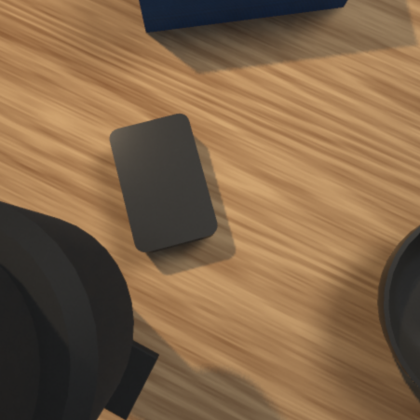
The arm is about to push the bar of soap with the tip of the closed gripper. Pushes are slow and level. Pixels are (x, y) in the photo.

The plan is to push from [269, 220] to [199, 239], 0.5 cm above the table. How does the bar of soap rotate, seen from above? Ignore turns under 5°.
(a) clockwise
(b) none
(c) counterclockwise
a
